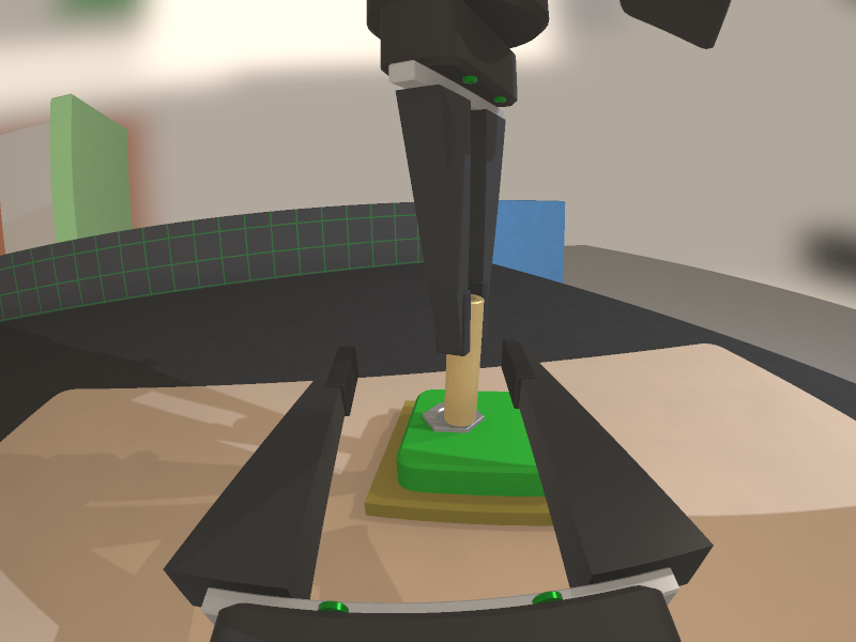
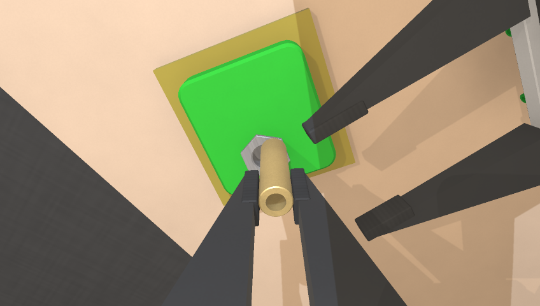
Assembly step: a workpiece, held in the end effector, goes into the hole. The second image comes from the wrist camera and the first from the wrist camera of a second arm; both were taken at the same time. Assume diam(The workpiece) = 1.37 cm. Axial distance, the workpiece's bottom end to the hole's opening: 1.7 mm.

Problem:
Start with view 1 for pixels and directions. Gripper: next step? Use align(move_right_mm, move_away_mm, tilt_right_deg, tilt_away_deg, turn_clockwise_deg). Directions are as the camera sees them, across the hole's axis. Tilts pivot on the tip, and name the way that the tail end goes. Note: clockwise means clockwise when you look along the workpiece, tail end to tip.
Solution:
align(-2.9, 6.1, -2, 1, 0)
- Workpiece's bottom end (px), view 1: (459, 418)
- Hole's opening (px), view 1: (453, 414)
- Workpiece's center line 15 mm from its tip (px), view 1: (461, 387)
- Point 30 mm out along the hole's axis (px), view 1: (453, 351)
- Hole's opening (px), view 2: (265, 157)
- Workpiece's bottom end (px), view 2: (273, 150)
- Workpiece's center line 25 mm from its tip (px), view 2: (274, 170)
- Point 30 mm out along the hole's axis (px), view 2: (265, 186)
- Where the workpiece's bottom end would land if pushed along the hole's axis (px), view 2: (273, 148)
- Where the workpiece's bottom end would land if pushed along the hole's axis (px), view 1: (459, 421)
